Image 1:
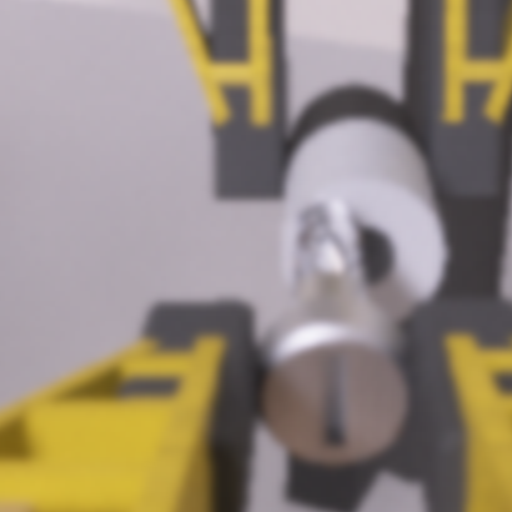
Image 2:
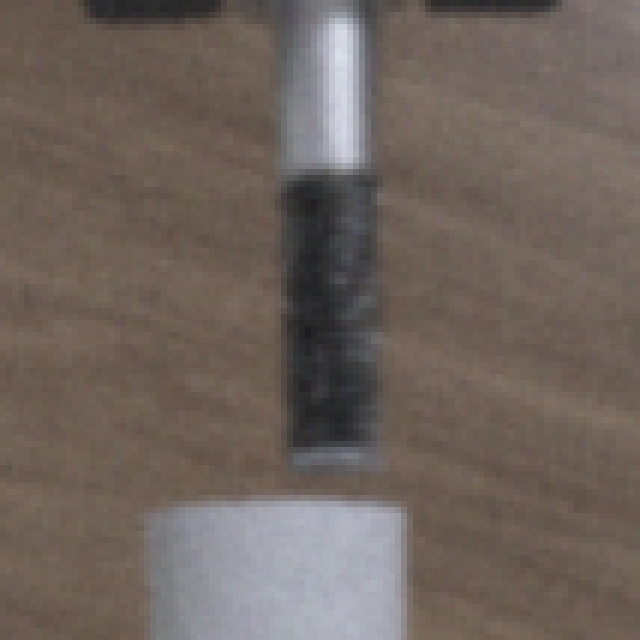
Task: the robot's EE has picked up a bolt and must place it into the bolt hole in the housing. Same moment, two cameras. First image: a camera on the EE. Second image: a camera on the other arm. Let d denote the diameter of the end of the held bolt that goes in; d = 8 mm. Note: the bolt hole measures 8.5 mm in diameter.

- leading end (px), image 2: (335, 467)
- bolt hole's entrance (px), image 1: (363, 256)
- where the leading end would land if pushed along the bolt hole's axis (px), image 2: (335, 507)
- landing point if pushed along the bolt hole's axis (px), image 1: (326, 217)
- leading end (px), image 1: (326, 225)
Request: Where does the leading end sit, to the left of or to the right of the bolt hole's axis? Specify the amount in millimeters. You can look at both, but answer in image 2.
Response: 5 mm right
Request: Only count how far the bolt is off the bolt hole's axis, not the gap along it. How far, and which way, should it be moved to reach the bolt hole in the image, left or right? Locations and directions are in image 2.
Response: 5 mm left
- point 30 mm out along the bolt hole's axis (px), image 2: (270, 112)
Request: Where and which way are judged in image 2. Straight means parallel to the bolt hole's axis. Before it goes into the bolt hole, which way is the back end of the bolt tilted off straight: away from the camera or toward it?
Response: The back end is tilted 2° away from the camera.
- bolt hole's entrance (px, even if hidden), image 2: (274, 516)
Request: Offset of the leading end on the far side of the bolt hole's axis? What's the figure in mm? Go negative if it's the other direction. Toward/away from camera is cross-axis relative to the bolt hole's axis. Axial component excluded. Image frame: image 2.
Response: -5
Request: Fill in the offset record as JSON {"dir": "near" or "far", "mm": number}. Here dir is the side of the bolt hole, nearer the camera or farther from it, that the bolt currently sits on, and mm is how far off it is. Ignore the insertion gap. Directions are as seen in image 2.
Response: {"dir": "near", "mm": 5}
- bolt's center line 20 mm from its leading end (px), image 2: (329, 190)
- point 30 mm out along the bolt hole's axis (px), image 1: (371, 363)
